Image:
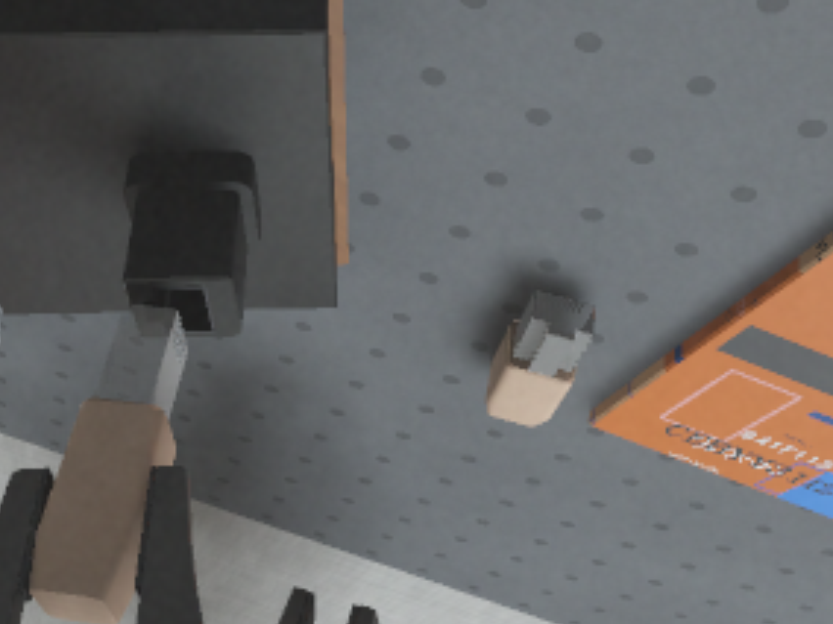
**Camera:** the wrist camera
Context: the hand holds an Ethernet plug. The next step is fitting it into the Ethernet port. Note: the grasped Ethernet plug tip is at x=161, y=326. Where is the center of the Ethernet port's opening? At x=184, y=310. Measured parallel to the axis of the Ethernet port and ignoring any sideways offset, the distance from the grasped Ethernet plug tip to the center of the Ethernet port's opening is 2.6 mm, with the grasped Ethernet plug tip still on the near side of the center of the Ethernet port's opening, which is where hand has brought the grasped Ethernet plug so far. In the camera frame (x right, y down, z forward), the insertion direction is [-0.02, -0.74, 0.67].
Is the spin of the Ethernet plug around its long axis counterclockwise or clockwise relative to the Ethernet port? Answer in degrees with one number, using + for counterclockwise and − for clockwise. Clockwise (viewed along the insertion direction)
0
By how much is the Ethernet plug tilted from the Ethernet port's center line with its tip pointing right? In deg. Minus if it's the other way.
+9
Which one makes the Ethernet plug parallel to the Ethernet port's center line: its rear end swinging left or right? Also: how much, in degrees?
9° right
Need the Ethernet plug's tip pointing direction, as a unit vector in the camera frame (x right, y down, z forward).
[0.13, -0.73, 0.67]
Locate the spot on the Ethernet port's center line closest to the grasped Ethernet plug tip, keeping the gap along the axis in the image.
x=182, y=325
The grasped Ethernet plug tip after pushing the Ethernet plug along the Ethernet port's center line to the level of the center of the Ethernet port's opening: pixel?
x=163, y=310
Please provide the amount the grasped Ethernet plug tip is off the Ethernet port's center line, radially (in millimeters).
3.0
